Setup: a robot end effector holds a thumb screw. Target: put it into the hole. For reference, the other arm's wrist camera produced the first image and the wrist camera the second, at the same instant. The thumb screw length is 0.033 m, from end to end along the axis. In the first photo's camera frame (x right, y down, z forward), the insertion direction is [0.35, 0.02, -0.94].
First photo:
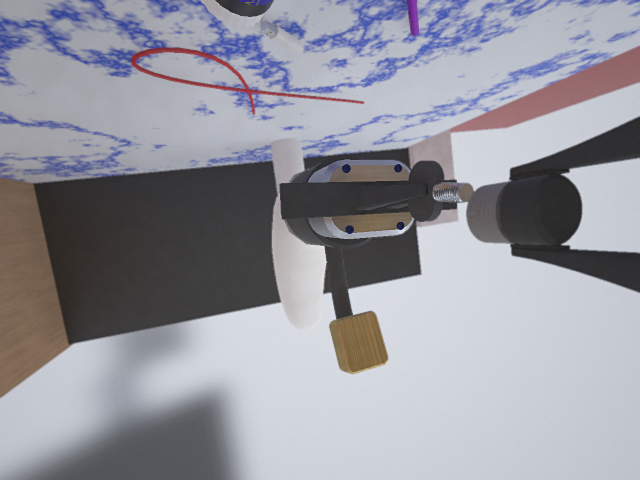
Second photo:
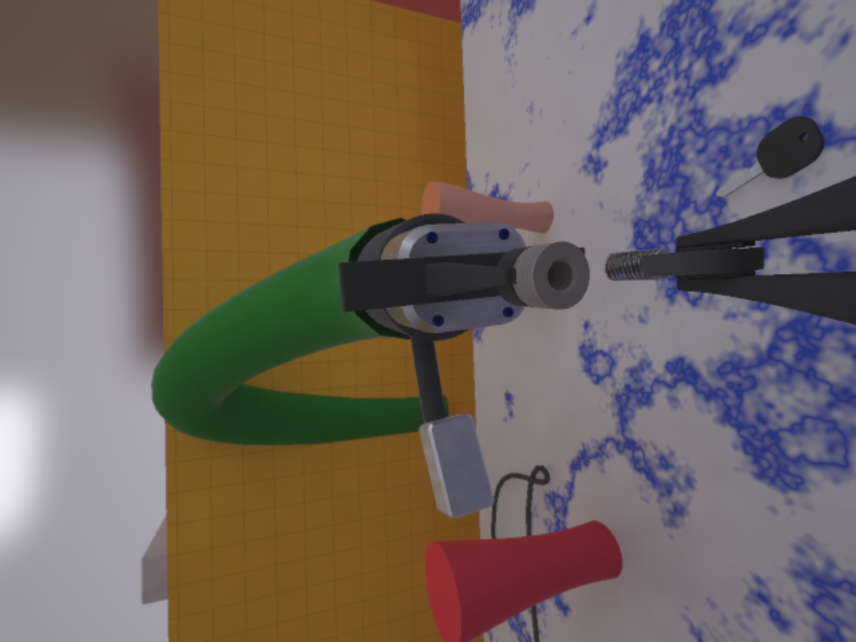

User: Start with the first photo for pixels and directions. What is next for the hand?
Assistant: Tilt the thumb screw's tail end 8 degrees toward the bottom of the picture, pivoting on its leading end. Move the thumb screw 8.4 mm toward the bottom of the picture and 2.1 mm to the near side. Then guide it straight in.
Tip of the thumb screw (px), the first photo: [466, 193]
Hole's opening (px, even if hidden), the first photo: [488, 214]
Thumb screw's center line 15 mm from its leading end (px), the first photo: [438, 192]
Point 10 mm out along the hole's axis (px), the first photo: [466, 215]
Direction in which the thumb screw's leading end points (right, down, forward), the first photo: [0.35, 0.17, -0.92]
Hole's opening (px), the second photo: [562, 275]
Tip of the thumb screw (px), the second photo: [612, 266]
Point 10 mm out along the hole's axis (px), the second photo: [585, 275]
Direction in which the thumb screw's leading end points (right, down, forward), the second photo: [-0.47, -0.07, 0.88]
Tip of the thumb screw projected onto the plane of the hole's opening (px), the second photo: [585, 268]
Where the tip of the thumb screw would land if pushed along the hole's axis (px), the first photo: [491, 189]
